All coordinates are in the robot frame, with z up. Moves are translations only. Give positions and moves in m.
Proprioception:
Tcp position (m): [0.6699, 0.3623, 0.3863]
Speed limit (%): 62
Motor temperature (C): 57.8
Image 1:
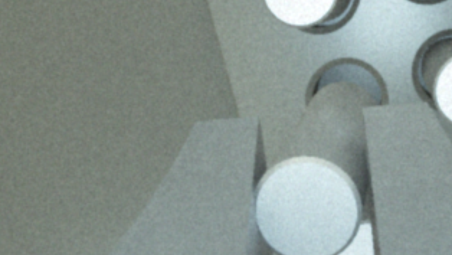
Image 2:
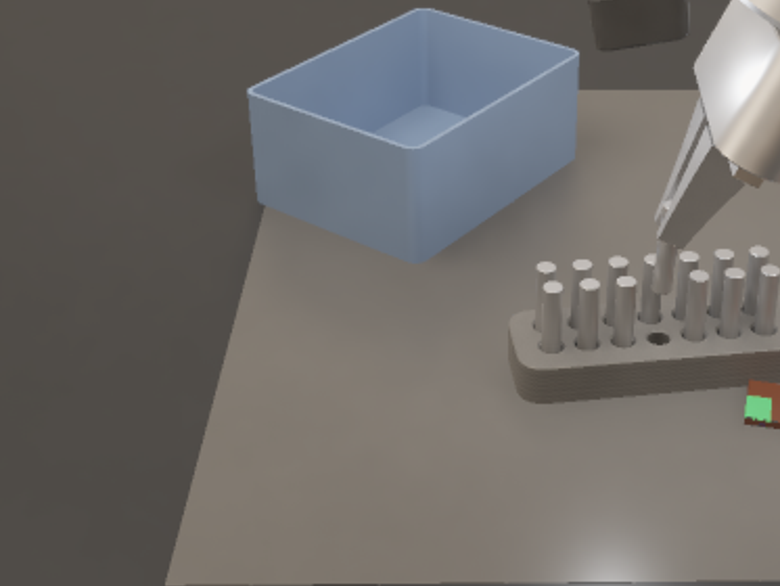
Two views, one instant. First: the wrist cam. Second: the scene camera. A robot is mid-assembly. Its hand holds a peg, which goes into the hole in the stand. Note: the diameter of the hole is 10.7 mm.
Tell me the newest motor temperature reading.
57.8 C
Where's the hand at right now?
[0.6699, 0.3623, 0.3863]
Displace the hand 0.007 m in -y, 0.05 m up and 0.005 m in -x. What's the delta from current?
[-0.0050, -0.0070, 0.0500]
